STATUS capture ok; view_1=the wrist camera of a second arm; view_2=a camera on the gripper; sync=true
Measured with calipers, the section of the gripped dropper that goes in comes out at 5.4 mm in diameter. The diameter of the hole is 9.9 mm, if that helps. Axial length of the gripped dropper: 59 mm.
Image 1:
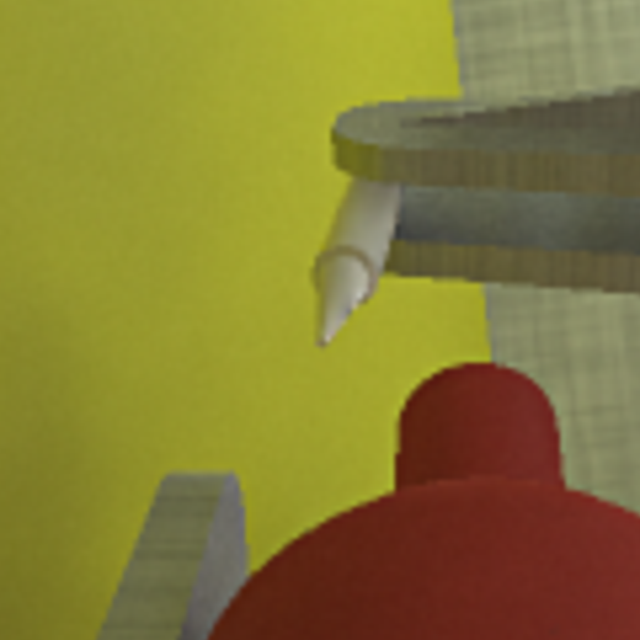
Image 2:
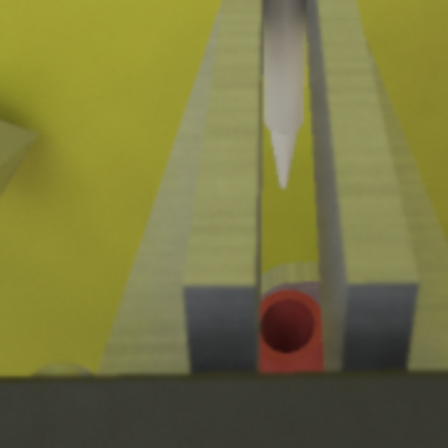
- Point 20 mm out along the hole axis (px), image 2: x=278, y=245
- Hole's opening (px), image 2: x=287, y=325
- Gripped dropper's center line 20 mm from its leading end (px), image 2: x=283, y=107
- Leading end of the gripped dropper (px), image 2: x=283, y=186

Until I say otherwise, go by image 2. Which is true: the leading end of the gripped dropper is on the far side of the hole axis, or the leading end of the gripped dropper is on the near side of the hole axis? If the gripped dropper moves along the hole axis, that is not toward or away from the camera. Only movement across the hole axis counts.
Far side

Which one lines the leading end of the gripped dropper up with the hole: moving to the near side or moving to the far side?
Near side

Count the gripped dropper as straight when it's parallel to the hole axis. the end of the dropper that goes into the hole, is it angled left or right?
left

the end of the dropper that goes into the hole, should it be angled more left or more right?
right

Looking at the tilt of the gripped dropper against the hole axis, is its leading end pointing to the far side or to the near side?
Far side

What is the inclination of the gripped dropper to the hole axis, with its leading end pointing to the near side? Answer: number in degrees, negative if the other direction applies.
-4
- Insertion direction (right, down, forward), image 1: [0.00, 0.43, -0.90]
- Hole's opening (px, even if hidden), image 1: x=477, y=432
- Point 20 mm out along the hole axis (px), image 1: x=474, y=324
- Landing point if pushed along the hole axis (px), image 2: x=289, y=252
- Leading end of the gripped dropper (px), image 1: x=321, y=342
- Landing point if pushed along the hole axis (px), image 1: x=306, y=440

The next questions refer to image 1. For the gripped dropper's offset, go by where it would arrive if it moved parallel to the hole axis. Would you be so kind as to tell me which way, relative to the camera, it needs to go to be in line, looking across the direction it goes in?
Toward the camera

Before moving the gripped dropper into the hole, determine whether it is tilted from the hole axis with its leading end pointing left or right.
Left
